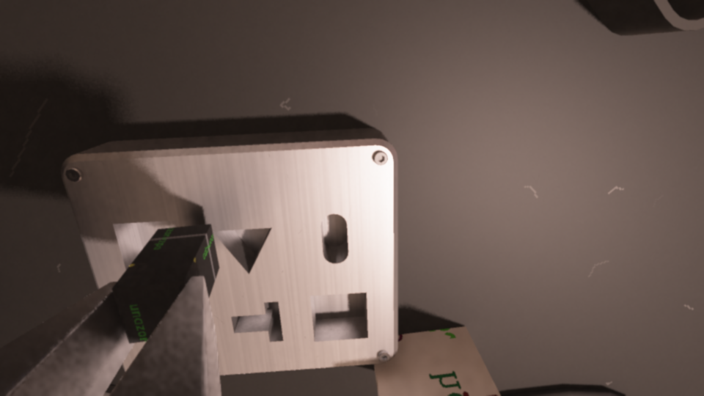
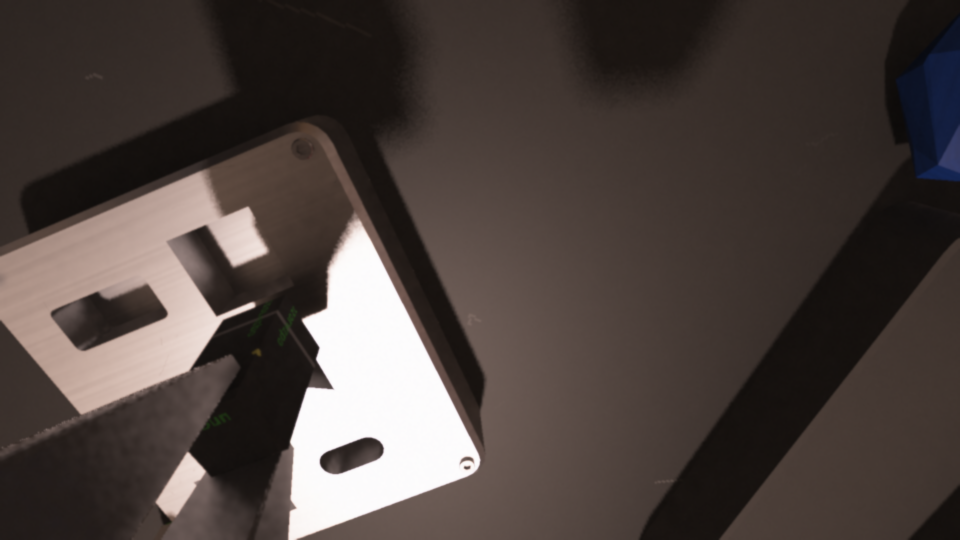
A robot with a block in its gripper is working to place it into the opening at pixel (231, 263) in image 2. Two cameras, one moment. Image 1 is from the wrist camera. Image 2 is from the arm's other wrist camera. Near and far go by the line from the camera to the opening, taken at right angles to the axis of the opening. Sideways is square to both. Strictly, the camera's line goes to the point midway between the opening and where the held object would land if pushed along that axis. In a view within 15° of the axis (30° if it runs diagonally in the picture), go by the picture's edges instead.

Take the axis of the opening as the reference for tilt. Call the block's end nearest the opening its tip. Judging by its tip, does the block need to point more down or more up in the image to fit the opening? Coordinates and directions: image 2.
down

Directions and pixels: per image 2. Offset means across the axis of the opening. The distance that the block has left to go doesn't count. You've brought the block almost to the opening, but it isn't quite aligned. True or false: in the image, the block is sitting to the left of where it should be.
False

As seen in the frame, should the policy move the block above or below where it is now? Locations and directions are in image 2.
Above

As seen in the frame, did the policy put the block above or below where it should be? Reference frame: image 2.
Below

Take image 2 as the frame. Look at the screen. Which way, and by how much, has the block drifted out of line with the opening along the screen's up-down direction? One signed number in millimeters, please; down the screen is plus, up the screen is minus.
+12.8 mm
